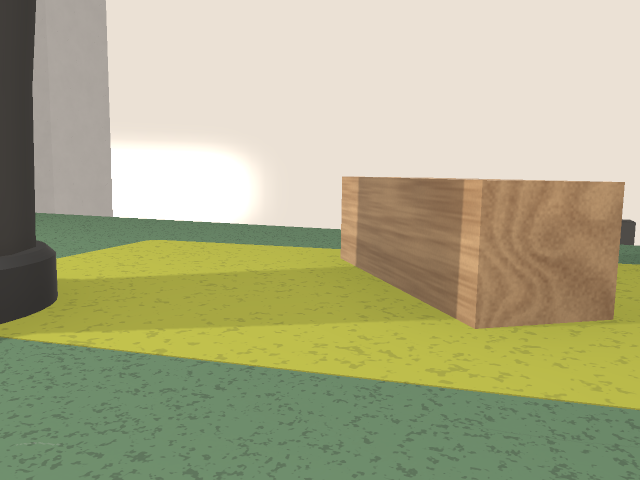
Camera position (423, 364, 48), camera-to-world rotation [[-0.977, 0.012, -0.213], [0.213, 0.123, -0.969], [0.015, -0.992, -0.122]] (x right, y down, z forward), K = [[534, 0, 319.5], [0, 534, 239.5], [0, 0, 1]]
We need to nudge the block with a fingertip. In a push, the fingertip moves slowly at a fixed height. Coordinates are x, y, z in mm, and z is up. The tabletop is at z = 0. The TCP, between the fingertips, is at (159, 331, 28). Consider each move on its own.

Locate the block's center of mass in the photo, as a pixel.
(444, 230)

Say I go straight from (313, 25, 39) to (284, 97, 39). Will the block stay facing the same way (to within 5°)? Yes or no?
No

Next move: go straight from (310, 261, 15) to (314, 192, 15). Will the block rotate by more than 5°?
No
